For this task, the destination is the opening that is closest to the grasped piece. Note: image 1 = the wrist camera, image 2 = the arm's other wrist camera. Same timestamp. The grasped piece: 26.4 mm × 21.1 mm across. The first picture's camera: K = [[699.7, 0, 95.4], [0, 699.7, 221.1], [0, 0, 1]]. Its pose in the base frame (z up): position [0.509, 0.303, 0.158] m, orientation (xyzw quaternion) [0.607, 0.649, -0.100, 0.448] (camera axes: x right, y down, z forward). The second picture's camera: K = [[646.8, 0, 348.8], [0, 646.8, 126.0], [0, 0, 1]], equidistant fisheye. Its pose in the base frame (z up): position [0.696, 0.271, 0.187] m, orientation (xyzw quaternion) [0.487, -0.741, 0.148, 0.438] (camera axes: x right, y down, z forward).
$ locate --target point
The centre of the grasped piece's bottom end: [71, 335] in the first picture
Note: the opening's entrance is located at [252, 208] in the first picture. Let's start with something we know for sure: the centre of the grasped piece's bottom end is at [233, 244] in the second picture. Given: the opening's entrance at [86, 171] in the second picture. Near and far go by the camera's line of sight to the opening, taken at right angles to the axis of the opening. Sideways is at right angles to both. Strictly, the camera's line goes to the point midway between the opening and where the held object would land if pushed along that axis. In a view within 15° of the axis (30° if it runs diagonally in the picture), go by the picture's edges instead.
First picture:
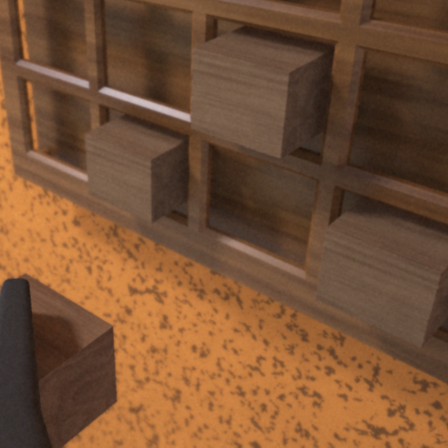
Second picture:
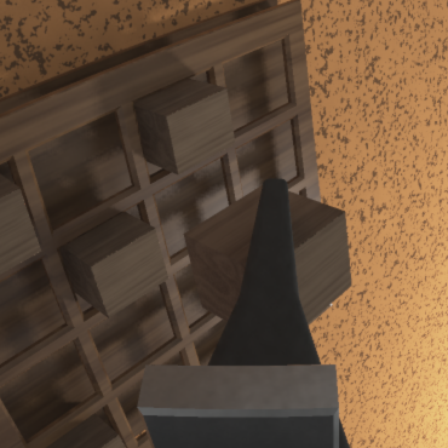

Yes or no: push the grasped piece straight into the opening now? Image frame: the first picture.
Yes. It's lined up and straight, so guide it straight in.
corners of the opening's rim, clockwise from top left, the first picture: [205, 145], [313, 183], [301, 273], [202, 229]
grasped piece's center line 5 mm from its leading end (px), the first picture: [54, 348]
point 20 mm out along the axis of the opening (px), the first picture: [208, 239]
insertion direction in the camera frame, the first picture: [0.70, -0.41, 0.58]
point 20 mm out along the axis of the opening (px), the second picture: [120, 189]
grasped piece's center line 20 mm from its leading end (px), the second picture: [295, 273]
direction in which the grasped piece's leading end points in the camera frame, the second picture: [-0.79, -0.20, 0.58]
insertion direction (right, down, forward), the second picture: [-0.79, -0.21, 0.57]
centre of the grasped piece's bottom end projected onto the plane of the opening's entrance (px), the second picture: [86, 171]
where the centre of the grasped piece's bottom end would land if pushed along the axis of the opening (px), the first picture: [252, 208]
